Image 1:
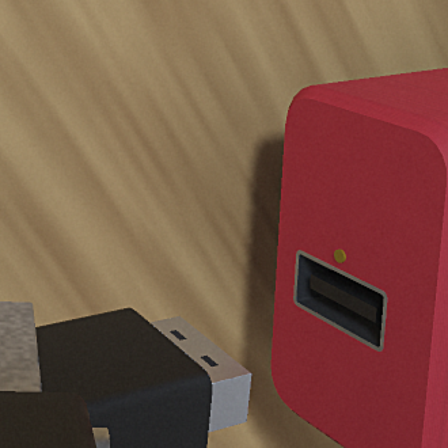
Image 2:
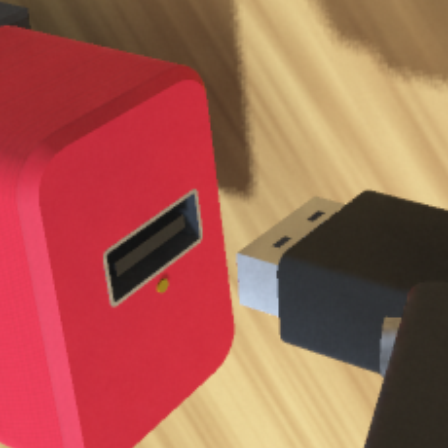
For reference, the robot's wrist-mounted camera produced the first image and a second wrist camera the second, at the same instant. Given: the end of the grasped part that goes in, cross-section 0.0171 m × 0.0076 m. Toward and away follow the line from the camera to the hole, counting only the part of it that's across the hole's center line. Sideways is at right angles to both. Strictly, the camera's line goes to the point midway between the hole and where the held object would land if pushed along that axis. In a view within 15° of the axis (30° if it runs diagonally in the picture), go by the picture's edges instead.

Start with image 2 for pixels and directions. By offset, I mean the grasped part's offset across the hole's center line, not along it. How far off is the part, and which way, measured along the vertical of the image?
5 mm toward the top

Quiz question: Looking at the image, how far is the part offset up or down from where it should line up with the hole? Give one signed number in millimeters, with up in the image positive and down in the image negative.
+5 mm

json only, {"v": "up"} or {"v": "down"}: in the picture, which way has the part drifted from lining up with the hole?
{"v": "up"}

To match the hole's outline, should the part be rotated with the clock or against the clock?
against

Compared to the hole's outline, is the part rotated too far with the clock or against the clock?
with

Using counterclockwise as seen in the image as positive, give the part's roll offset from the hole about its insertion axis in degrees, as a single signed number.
-4

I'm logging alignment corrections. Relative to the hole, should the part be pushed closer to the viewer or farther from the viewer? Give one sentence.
It should be pushed farther from the viewer.

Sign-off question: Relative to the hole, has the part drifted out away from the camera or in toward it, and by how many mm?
In toward the camera, 4 mm
